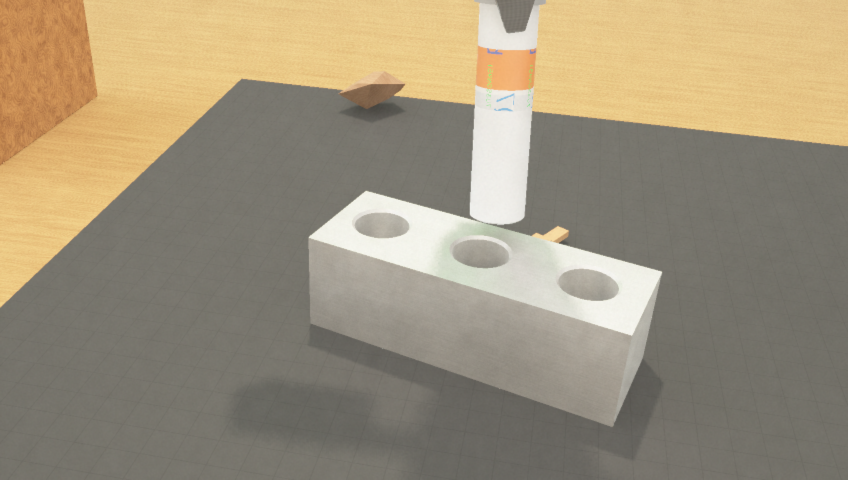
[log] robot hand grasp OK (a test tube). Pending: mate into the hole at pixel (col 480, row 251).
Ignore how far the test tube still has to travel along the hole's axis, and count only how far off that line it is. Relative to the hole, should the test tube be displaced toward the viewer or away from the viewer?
Toward the viewer
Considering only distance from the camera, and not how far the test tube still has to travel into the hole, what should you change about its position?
Move it closer to the camera
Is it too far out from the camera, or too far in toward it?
Too far out from the camera, 19 mm.
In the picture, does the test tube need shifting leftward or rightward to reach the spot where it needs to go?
It needs shifting leftward.
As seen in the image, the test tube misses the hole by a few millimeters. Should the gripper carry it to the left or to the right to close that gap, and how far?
To the left, 6 mm
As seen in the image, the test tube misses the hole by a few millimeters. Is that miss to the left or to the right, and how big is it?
To the right, 6 mm
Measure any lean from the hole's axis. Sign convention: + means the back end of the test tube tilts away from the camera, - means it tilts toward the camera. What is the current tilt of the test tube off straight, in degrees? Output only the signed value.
+9
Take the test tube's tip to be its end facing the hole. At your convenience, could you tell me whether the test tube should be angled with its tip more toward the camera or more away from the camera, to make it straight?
Away
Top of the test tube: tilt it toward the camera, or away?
Toward
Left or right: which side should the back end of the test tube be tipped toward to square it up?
Right
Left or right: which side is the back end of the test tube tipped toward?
Left
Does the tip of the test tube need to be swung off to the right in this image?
No.
